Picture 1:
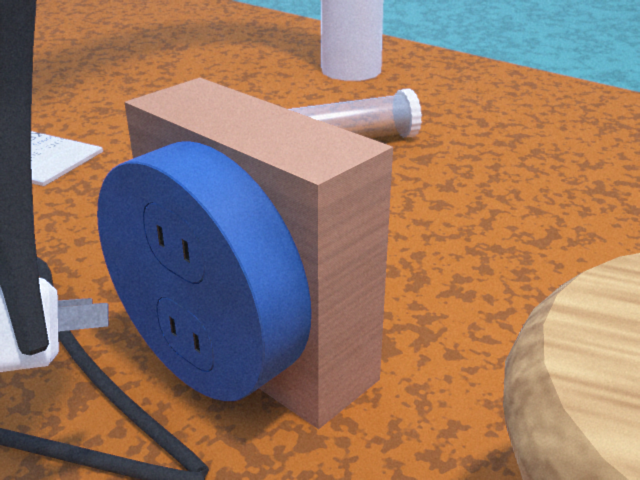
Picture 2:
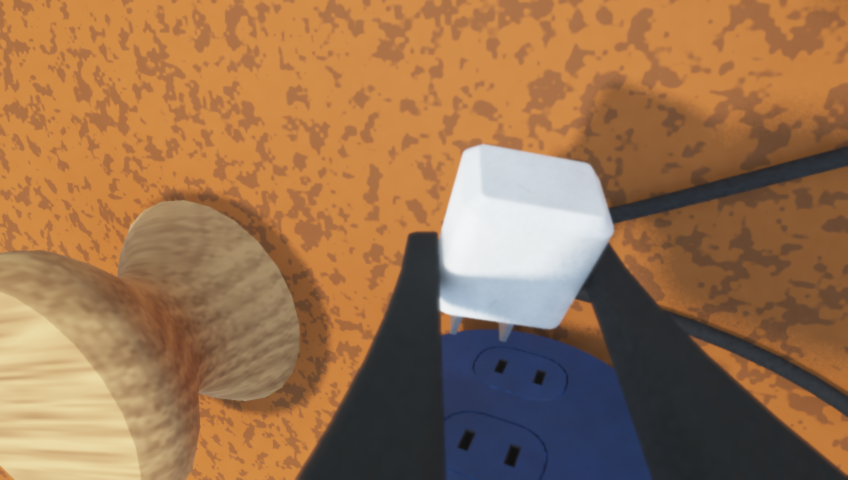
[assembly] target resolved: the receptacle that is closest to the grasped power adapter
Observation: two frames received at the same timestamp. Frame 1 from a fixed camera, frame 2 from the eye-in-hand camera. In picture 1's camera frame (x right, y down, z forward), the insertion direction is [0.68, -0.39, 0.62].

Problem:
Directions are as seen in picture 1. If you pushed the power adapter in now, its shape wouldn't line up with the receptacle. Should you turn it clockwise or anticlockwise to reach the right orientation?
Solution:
Turn it clockwise.

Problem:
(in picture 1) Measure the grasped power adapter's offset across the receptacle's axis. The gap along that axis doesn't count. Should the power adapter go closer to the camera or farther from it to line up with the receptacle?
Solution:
Farther

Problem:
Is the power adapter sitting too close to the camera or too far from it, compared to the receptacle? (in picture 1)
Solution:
Too close

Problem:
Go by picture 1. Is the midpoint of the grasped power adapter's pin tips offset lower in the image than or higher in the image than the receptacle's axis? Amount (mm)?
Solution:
8 mm lower

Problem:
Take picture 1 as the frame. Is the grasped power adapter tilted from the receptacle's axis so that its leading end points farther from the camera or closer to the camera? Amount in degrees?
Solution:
1.2 degrees closer
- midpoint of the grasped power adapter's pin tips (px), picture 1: [100, 311]
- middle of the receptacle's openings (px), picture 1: [172, 243]
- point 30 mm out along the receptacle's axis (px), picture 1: [88, 284]
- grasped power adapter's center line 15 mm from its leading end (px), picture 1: [45, 316]
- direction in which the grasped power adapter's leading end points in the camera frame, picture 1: [0.81, -0.03, 0.59]
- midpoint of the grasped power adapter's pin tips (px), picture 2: [477, 328]
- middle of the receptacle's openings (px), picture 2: [489, 447]
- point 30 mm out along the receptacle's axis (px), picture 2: [503, 353]
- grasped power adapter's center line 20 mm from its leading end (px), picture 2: [498, 276]
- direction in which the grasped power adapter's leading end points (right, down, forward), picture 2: [-0.18, 0.70, 0.69]
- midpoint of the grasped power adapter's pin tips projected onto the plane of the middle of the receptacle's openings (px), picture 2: [465, 427]
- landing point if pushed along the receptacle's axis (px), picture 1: [190, 264]

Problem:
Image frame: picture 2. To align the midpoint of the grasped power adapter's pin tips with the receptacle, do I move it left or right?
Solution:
right

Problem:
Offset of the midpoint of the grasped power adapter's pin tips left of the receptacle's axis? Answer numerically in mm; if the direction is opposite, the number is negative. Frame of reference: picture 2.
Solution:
+7

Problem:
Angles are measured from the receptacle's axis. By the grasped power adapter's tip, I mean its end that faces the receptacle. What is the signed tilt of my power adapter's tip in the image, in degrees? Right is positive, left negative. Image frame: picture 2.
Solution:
-10.5°

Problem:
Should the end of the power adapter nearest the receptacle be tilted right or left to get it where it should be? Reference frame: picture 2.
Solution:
right
